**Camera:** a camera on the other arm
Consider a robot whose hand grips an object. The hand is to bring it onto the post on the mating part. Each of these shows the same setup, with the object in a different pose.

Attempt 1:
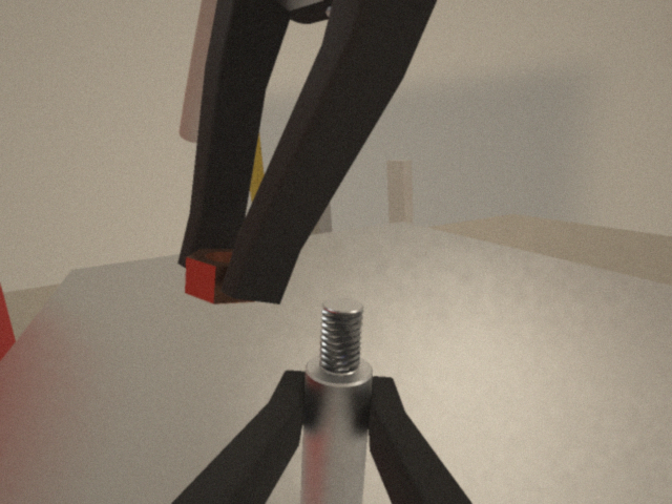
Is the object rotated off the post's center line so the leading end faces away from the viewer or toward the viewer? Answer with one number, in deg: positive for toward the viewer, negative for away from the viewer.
+1.1

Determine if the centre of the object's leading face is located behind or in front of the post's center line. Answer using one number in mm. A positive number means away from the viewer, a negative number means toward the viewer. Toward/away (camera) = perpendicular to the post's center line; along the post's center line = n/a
+6.2

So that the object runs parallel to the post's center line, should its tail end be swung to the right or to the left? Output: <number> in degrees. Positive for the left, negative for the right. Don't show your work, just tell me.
+3.6

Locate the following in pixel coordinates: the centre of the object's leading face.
(226, 292)

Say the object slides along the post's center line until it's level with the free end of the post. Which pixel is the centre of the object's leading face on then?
(226, 295)

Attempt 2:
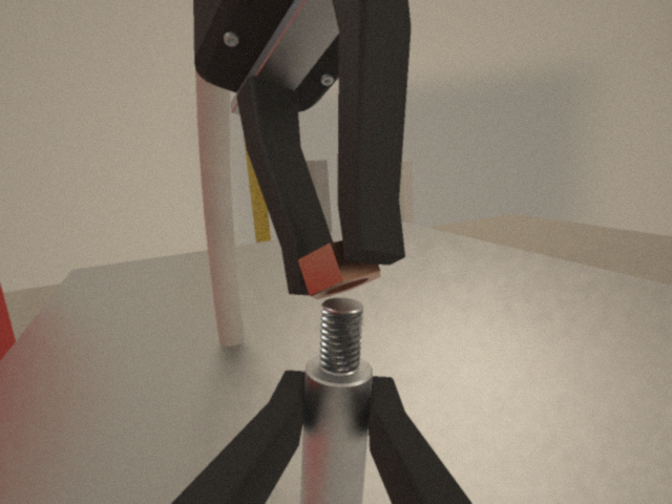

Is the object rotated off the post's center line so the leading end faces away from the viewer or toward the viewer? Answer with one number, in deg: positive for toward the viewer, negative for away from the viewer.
+26.2

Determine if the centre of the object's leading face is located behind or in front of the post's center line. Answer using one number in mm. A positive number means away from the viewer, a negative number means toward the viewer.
-2.4

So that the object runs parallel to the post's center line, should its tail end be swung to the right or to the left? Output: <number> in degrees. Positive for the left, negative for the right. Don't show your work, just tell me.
-22.8

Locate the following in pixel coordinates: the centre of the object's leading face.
(347, 286)

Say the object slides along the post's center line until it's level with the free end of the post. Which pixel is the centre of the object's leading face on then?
(345, 307)

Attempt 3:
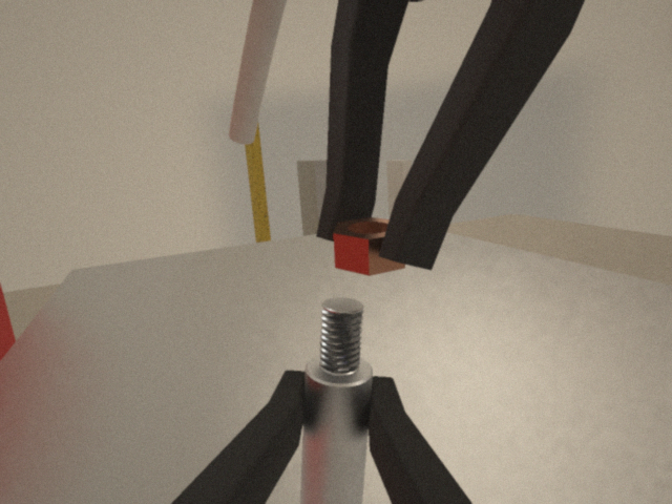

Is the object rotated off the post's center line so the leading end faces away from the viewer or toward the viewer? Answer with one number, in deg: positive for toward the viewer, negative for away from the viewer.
-6.2

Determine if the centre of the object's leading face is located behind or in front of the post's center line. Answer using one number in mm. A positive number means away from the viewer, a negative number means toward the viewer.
+7.3

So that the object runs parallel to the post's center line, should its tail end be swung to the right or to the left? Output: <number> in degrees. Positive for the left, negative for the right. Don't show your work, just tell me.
-4.9

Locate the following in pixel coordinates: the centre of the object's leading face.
(370, 261)

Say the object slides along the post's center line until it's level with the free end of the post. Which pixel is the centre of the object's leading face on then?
(367, 297)

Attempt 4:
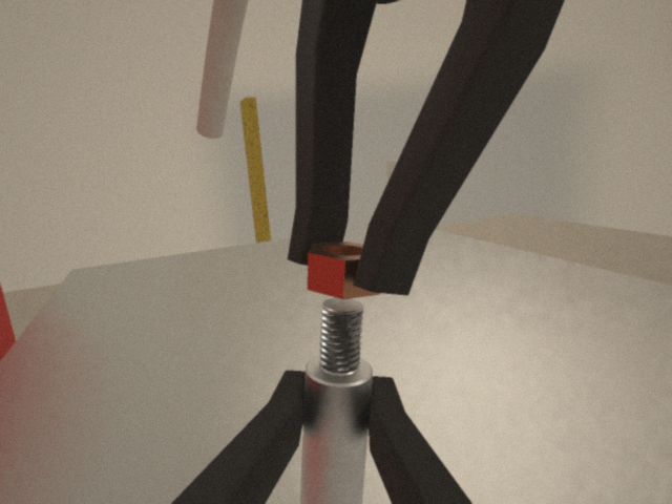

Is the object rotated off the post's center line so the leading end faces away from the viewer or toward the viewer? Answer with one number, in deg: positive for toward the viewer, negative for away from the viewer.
0.0

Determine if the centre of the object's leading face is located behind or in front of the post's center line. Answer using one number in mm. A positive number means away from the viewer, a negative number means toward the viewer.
0.0

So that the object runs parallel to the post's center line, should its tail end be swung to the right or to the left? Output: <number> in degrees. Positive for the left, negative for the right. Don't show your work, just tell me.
0.0

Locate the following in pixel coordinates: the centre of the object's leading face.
(344, 286)

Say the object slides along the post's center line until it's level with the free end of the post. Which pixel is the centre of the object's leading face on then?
(342, 304)

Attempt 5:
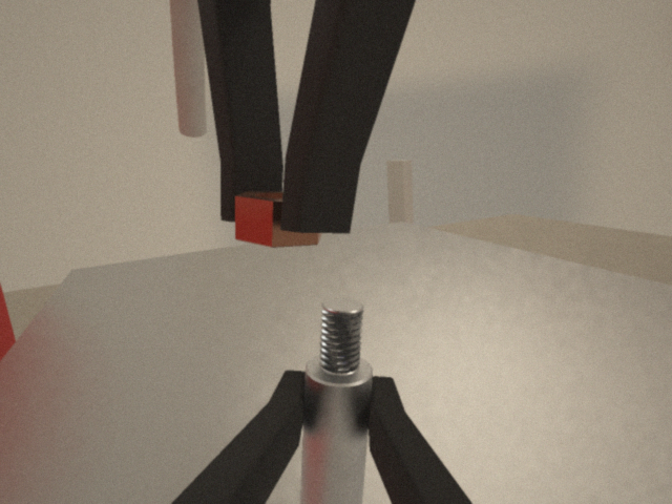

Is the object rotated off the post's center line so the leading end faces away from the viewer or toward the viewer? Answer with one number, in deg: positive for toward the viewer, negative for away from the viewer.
0.0

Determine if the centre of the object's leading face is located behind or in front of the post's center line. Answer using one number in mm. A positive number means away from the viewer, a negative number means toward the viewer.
-8.9

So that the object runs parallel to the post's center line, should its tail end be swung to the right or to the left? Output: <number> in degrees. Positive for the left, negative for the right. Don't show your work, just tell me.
0.0

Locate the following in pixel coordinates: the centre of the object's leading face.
(280, 237)

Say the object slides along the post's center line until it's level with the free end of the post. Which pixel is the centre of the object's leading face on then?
(278, 314)

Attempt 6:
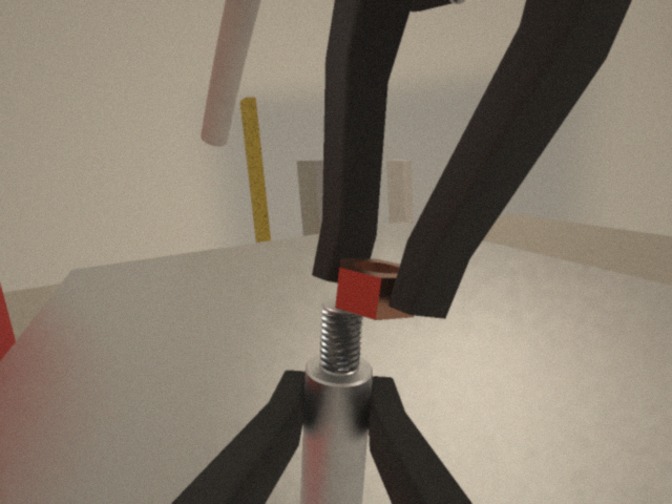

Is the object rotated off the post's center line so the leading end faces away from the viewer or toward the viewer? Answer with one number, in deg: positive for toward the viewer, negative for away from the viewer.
+3.1

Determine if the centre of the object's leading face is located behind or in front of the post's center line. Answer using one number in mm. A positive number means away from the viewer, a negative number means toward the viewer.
-8.6

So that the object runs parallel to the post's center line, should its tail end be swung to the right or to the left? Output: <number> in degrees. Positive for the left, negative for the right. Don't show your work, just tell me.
+3.2

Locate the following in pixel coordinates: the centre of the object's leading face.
(373, 306)

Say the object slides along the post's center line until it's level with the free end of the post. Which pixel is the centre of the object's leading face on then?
(372, 318)

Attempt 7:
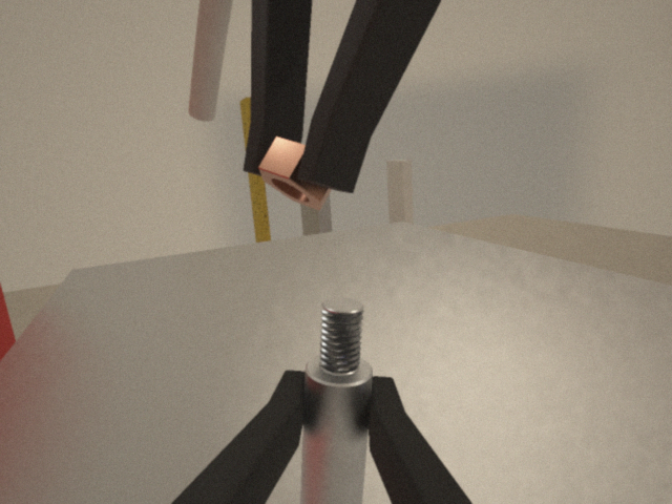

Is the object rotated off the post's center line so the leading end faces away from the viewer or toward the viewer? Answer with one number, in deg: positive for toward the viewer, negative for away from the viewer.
+21.7

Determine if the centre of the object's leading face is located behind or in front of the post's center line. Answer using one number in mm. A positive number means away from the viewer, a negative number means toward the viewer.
+10.5

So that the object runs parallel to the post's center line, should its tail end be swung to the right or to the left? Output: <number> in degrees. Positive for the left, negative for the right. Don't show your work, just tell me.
+25.9

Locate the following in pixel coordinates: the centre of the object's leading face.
(290, 190)

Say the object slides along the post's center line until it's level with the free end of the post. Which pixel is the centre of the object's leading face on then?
(287, 289)

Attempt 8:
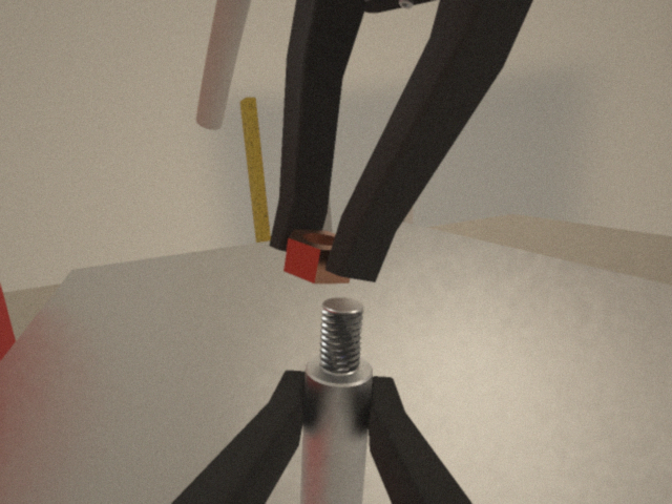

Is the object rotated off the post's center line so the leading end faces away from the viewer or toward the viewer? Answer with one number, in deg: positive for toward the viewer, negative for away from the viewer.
-2.9

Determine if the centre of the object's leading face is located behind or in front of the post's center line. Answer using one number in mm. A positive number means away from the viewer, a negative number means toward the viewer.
+11.8

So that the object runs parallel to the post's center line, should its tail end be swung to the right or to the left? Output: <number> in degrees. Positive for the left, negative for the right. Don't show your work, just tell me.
+7.0

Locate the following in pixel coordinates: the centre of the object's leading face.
(317, 271)

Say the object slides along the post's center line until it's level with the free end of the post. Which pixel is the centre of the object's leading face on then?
(317, 289)
